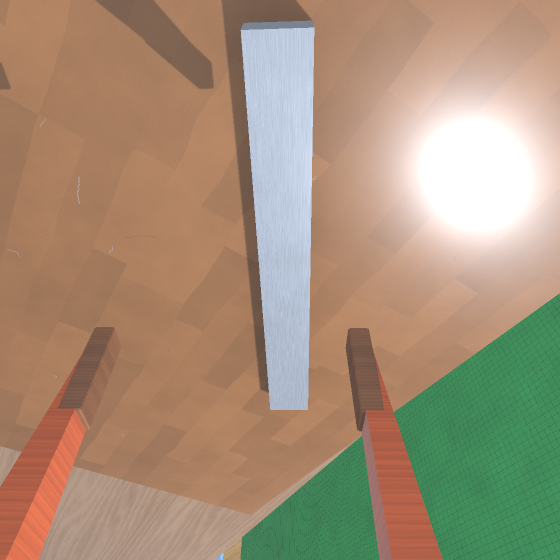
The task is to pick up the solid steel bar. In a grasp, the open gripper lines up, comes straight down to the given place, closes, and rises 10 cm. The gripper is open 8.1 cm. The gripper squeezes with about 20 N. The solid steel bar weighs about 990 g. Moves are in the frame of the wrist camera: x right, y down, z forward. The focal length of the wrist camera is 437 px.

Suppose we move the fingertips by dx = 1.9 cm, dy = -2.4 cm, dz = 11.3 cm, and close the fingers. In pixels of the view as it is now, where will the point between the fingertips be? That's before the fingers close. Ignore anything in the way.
[283, 274]

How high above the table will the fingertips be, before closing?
0.9 cm

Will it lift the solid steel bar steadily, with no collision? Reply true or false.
true

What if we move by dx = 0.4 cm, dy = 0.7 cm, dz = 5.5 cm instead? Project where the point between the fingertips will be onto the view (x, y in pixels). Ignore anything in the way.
[252, 337]

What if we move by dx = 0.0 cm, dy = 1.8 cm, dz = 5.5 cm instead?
[245, 360]

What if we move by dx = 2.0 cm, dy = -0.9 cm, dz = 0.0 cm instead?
[287, 313]

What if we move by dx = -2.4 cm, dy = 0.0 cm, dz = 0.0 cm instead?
[164, 337]

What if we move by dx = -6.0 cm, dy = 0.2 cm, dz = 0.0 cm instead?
[63, 344]

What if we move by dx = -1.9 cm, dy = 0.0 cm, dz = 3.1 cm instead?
[195, 329]

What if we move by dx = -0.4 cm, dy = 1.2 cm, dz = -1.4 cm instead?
[214, 380]

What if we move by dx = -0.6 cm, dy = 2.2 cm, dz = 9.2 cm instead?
[240, 354]
